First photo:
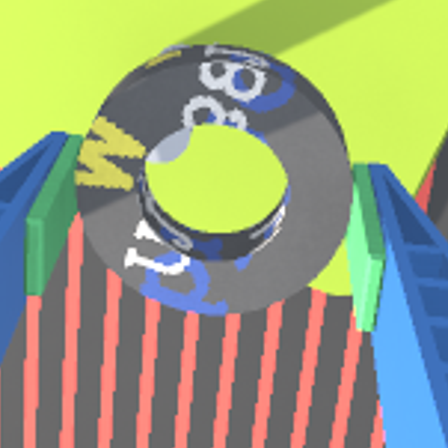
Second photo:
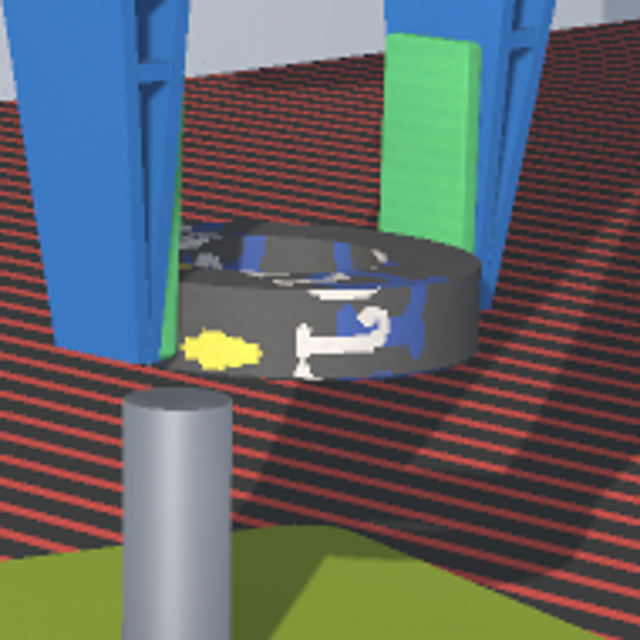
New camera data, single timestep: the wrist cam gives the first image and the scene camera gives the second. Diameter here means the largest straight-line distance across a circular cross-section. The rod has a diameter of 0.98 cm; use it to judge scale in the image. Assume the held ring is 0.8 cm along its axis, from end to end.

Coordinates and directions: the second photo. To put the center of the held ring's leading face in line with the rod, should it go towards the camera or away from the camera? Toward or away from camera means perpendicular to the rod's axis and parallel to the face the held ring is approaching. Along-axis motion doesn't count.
Towards

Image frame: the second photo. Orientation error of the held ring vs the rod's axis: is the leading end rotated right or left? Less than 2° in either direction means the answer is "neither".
neither

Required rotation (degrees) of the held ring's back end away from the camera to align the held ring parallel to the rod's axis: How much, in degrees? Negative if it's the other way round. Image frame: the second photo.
-1

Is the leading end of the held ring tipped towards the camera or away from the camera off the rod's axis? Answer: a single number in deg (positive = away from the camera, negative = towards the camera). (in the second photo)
-1

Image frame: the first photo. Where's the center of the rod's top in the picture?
(156, 132)

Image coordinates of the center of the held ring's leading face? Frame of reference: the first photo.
(216, 169)

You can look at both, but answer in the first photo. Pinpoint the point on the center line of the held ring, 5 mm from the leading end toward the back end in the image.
(214, 184)

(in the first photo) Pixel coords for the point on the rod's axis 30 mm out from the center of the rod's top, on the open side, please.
(117, 233)

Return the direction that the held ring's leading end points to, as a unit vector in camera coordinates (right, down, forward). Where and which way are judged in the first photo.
[0.06, -0.33, 0.94]

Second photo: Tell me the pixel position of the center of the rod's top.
(177, 398)

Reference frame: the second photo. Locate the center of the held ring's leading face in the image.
(271, 341)

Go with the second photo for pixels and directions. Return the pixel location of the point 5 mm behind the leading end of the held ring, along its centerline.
(273, 286)

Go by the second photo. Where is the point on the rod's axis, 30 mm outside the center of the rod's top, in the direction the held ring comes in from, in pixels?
(180, 69)

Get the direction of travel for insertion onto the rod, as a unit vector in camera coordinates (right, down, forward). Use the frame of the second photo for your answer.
[0.00, 0.99, 0.11]

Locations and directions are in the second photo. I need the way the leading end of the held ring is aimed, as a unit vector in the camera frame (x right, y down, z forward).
[-0.03, 1.00, 0.09]

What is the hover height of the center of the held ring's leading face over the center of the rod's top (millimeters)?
4.4 mm

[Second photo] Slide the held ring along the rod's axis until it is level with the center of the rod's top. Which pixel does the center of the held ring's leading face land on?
(271, 388)

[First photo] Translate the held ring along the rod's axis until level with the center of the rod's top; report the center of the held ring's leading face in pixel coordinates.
(219, 156)
